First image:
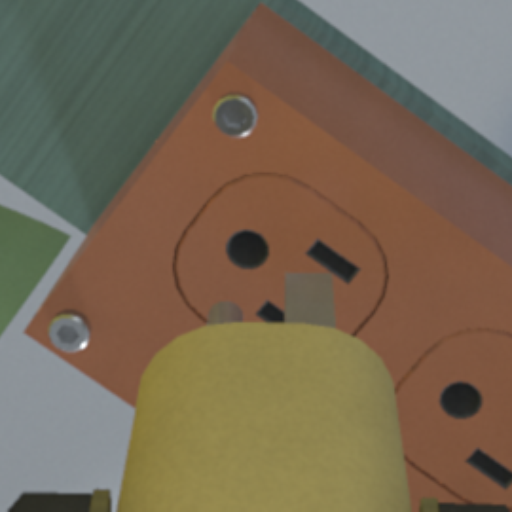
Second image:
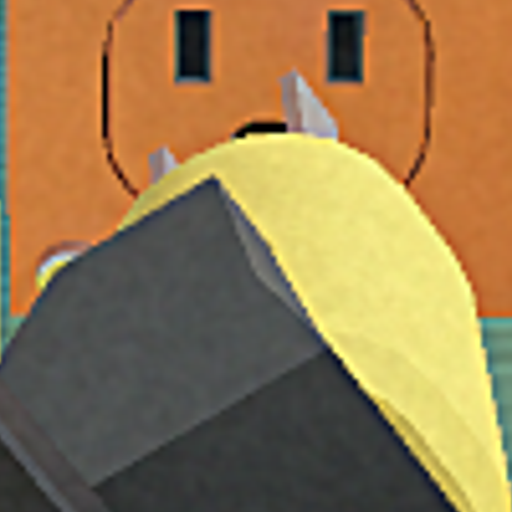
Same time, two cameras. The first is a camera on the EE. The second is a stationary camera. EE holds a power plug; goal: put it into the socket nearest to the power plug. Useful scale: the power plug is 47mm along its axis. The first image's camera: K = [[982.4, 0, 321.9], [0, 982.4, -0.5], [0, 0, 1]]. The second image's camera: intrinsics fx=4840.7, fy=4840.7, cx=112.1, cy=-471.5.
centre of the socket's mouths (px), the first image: [279, 272]
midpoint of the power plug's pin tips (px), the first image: [268, 313]
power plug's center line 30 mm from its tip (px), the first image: [264, 494]
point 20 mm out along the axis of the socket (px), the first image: [262, 350]
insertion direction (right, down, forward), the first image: [0.07, -0.23, 0.97]
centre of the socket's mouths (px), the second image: [267, 95]
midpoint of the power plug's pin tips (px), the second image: [275, 181]
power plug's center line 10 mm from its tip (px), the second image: [284, 247]
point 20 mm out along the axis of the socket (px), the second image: [273, 256]
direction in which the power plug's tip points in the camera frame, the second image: [-0.04, -0.41, 0.91]
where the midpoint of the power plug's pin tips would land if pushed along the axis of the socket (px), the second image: [272, 95]
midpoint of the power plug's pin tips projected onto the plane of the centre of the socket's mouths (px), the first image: [277, 274]
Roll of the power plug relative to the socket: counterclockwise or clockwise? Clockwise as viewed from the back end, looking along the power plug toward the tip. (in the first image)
counterclockwise
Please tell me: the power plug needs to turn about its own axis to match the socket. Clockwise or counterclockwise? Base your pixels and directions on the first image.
clockwise
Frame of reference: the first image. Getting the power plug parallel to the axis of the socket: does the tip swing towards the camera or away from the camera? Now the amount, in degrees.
away, 6°
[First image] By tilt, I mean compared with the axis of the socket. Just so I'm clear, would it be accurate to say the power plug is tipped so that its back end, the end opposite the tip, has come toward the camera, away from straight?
No
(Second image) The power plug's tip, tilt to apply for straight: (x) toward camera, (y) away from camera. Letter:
x
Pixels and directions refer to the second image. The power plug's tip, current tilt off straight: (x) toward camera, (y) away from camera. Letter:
y
